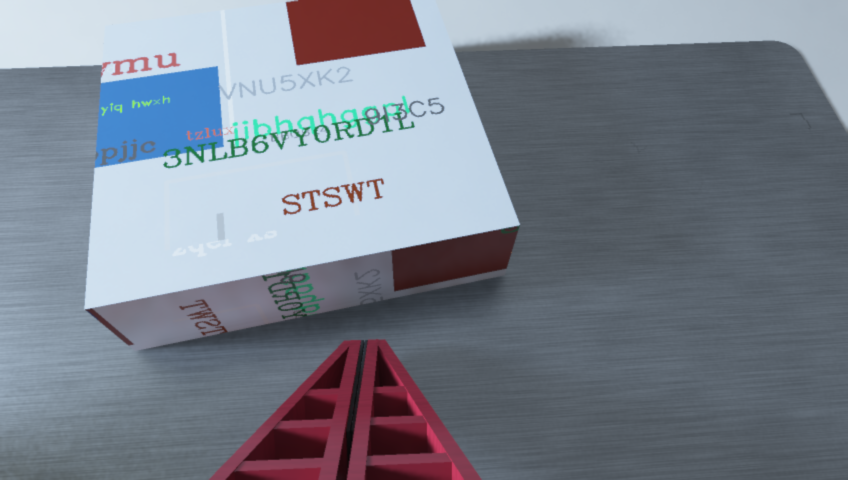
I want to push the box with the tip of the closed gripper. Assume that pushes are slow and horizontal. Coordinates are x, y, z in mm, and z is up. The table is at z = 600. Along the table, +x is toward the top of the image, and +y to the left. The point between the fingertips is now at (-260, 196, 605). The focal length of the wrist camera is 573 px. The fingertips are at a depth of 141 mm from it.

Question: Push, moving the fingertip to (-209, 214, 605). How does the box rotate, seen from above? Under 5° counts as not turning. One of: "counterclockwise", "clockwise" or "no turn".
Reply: no turn

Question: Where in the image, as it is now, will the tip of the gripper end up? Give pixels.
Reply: (314, 193)

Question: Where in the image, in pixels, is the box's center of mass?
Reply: (298, 146)

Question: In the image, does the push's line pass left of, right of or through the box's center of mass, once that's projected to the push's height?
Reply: Through it

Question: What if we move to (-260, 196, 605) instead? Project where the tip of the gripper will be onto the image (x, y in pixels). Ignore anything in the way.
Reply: (365, 363)
